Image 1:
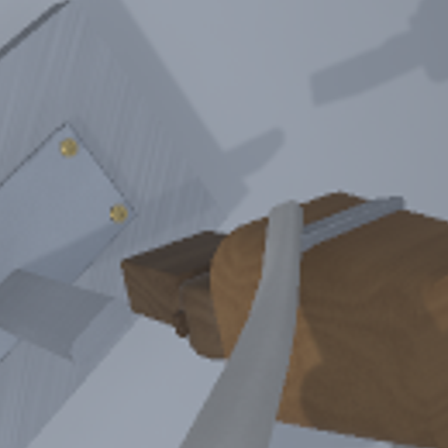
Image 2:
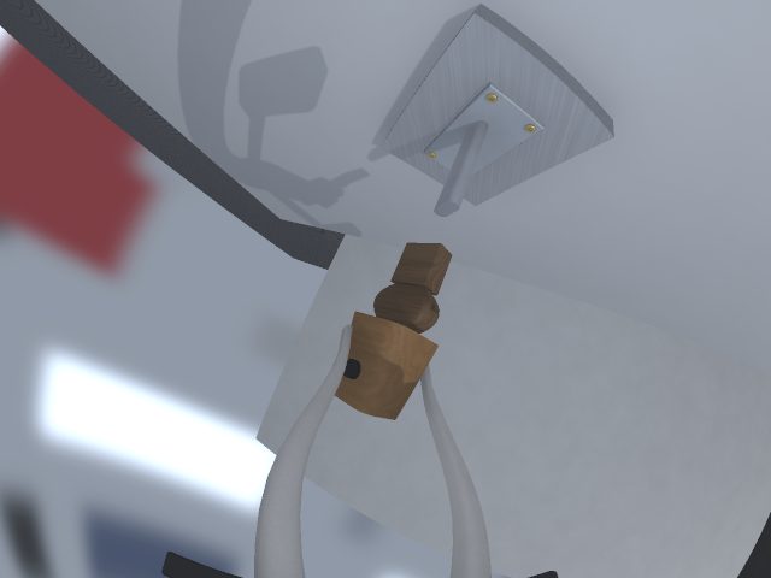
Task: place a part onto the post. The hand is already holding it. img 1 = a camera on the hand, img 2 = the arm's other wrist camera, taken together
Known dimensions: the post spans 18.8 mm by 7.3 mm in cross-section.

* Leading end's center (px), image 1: (170, 270)
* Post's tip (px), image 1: (101, 332)
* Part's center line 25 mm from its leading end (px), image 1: (238, 287)
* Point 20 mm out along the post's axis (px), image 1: (146, 348)
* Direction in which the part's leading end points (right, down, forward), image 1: [-0.68, -0.01, 0.73]
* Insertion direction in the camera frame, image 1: [-0.70, 0.01, 0.71]
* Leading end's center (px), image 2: (429, 248)
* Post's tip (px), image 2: (446, 209)
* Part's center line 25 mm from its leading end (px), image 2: (411, 292)
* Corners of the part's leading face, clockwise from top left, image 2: (406, 242), (441, 243), (453, 255), (418, 253)
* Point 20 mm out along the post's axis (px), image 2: (432, 244)
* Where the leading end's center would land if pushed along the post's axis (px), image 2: (439, 224)
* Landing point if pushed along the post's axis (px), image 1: (134, 262)
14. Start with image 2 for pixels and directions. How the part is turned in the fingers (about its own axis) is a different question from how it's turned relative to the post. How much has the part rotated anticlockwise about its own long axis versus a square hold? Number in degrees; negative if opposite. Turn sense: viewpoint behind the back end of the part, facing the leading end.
-27
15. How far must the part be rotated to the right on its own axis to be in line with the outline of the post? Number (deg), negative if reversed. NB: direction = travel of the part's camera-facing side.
-27
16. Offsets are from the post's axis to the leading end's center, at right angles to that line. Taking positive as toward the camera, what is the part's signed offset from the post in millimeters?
-17.9 mm
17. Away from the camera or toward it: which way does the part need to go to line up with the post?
toward
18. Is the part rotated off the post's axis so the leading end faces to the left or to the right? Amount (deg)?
1° left
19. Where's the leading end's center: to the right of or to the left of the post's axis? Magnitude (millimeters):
0.6 mm left
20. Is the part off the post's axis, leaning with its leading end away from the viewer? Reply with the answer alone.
Yes
